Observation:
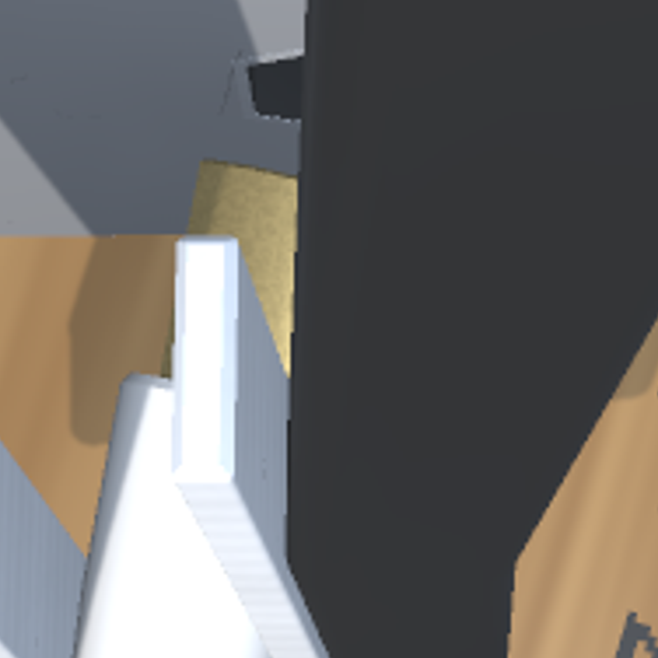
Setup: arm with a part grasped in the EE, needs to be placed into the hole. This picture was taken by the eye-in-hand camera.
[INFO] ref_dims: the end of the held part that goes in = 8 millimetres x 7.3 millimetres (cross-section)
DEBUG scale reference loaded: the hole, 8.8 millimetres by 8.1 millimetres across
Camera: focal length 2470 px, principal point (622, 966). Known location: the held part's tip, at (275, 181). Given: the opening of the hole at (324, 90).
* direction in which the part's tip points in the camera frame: [0.22, -0.97, -0.14]
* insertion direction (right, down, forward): [-0.03, -1.00, 0.08]
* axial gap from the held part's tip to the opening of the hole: 4.9 mm
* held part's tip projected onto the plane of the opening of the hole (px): (274, 94)
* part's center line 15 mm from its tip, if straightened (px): (281, 448)
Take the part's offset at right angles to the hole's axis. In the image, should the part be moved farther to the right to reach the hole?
Yes
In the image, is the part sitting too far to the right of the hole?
No
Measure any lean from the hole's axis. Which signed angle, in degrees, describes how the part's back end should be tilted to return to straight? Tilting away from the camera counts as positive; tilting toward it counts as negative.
-14°
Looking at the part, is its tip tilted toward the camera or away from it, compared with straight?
toward
